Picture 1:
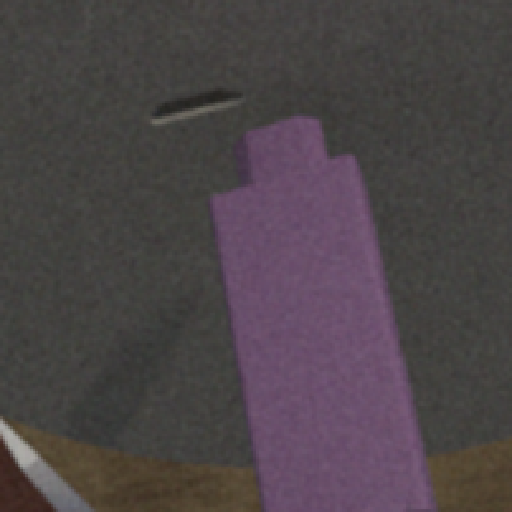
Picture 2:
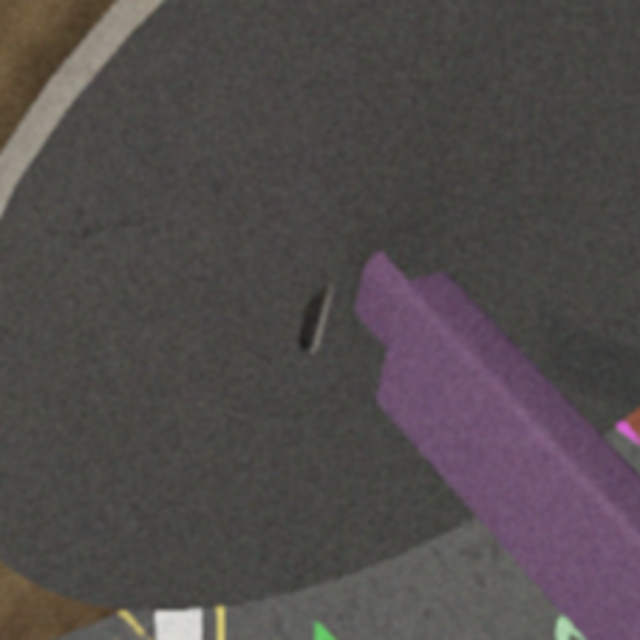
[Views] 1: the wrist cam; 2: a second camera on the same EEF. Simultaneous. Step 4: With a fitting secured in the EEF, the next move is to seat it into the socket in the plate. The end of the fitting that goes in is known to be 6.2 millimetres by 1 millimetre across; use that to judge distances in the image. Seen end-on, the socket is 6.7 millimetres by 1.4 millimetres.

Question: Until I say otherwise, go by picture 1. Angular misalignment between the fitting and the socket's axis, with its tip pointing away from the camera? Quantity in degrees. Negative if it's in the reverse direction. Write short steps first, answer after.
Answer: If it were straight, the fitting would be seen about 51° from end-on
It's seen about 50° from end-on
Its rear end leans 51 - 50 = 1° toward the camera, so its tip points away from the camera
=> 1
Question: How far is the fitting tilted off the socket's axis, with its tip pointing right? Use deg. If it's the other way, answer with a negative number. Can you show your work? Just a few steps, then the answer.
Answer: Tip at [273, 128]
20 mm back along its center line: [323, 376]
If it were straight, that would be at [289, 382]
The difference has a component of 33.5 px right
At about 15.84 px/mm, that's 33.5 / 15.84 = 2.1 mm
Its rear end leans asin(2.1 / 20) = 6° that way, so its tip points left
=> -6
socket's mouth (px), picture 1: [196, 104]
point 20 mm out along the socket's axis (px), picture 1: [206, 355]
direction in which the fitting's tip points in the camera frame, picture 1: [-0.18, -0.90, 0.39]
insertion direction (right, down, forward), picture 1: [-0.07, -0.92, 0.39]
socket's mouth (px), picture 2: [313, 321]
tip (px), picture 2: [365, 287]
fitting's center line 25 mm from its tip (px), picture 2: [600, 545]
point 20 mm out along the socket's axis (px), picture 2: [476, 545]
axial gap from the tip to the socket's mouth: 2.3 mm
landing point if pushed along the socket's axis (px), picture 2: [347, 263]
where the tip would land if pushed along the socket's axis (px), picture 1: [272, 101]
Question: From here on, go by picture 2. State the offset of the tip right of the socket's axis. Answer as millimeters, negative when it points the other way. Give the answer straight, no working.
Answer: 3.9
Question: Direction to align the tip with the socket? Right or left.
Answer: left
